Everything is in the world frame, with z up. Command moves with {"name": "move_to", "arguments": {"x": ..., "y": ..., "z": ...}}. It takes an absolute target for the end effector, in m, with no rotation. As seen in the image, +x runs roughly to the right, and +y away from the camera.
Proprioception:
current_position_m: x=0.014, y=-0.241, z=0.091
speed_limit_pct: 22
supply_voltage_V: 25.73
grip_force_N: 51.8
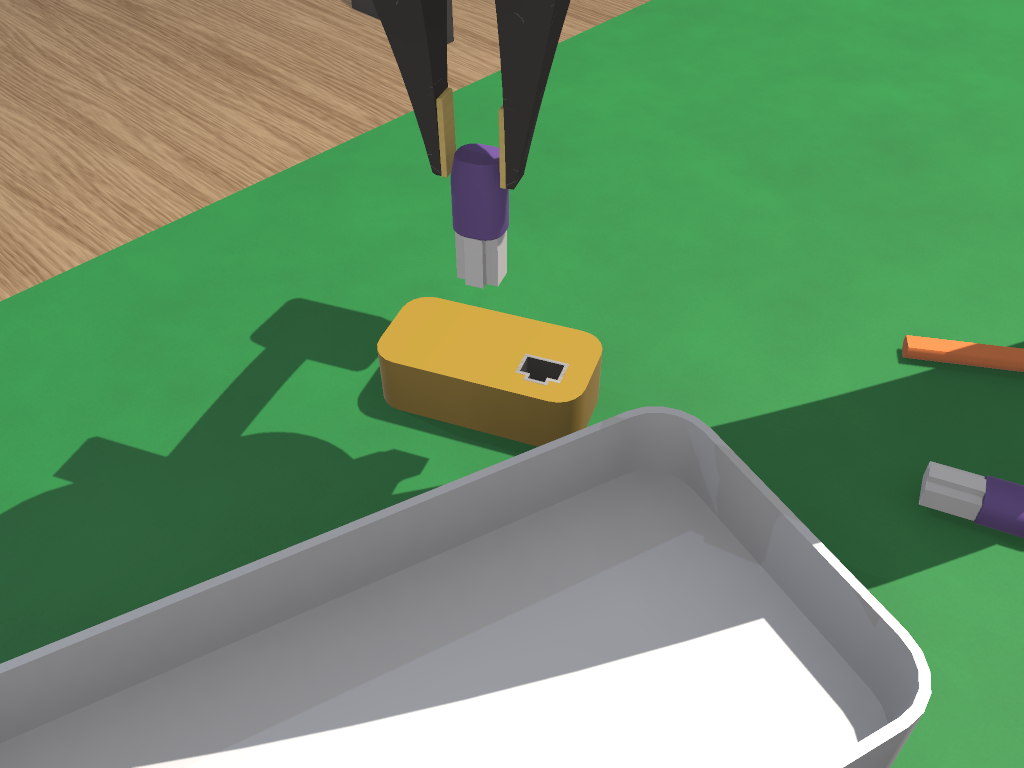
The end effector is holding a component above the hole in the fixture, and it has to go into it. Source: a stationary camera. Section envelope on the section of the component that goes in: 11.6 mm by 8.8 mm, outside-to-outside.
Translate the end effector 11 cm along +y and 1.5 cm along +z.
{"name": "move_to", "arguments": {"x": 0.014, "y": -0.131, "z": 0.106}}

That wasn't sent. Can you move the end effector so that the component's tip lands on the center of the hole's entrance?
{"name": "move_to", "arguments": {"x": 0.030, "y": -0.232, "z": 0.051}}
